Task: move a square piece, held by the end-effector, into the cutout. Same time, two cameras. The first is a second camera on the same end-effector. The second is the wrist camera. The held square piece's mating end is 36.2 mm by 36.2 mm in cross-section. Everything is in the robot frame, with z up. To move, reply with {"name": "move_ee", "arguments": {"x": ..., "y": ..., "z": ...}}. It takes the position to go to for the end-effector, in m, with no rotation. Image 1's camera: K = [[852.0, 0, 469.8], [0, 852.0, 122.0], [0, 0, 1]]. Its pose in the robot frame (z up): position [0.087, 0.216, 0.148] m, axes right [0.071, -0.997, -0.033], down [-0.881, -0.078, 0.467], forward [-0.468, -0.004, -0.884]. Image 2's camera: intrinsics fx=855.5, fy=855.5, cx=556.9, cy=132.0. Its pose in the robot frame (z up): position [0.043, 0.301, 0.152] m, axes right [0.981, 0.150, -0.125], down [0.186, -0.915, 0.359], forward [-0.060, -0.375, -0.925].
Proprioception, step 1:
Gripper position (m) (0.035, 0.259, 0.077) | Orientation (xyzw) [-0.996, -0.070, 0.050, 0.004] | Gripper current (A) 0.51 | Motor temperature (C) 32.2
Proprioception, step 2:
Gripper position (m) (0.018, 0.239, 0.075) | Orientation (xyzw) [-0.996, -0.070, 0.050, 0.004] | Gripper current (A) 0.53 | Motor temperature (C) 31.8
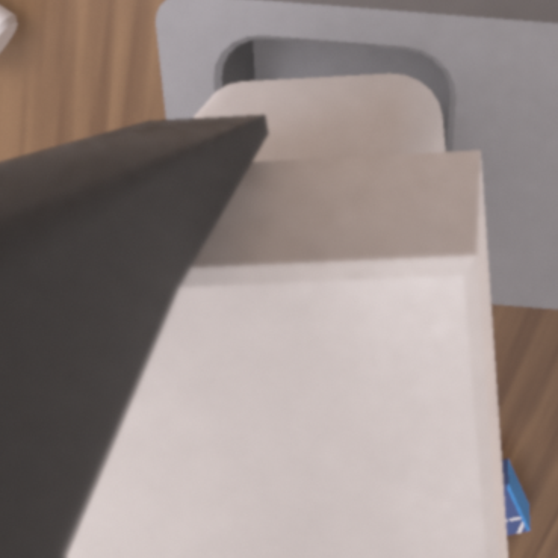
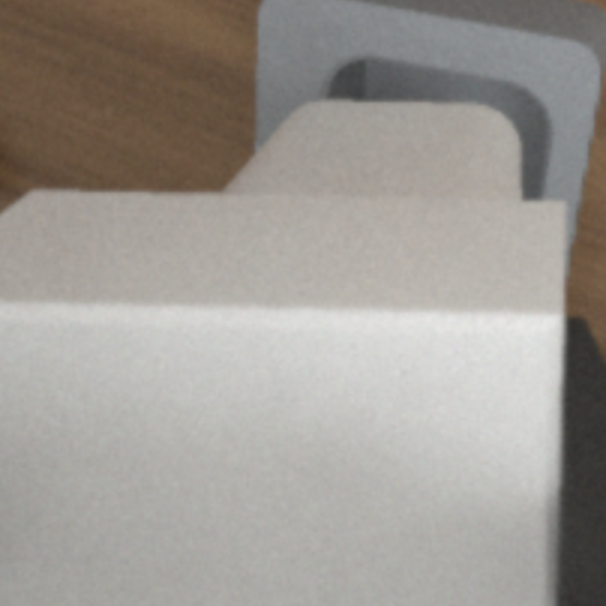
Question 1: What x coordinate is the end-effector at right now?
0.018 m

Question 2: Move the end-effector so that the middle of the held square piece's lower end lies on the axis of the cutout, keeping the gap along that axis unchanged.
{"name": "move_ee", "arguments": {"x": 0.019, "y": 0.240, "z": 0.075}}

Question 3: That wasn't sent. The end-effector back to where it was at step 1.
{"name": "move_ee", "arguments": {"x": 0.035, "y": 0.259, "z": 0.077}}
